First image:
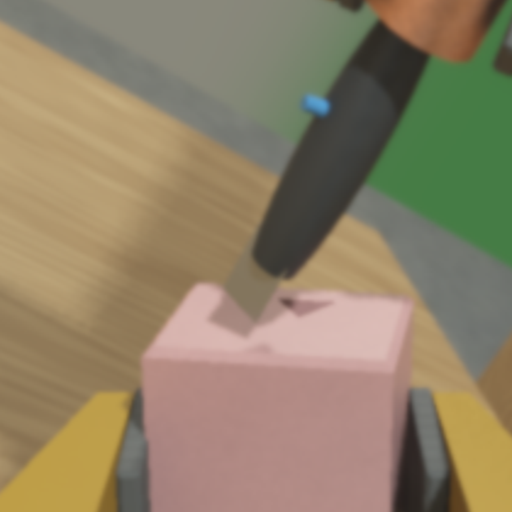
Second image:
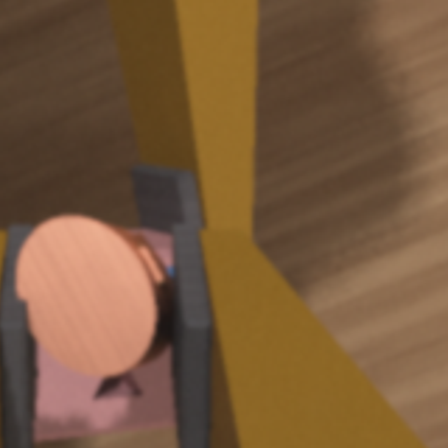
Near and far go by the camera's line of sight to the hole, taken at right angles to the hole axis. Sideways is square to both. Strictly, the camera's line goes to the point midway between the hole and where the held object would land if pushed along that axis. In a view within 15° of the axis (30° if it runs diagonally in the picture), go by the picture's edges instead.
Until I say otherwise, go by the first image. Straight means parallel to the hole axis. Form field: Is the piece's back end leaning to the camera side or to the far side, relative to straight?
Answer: The back end leans 14° to the camera side.
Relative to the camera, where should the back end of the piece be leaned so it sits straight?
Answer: Away from the camera
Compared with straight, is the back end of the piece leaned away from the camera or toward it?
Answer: Toward the camera
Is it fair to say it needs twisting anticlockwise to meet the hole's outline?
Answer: No
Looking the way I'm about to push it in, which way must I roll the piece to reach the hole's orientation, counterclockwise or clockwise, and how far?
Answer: Clockwise, 27°.
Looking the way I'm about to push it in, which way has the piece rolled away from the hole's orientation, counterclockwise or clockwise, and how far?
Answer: Counterclockwise, 27°.
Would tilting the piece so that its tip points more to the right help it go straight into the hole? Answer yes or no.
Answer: yes
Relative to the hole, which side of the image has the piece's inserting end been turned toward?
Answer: Left
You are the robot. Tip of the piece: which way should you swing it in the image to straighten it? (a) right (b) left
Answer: a
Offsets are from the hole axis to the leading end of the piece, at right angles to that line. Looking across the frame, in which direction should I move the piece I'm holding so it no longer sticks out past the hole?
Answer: To the right.
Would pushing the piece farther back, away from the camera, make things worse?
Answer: No
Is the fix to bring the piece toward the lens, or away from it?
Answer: Away from the lens, 10 mm.
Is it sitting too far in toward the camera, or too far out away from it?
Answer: Too far in toward the camera
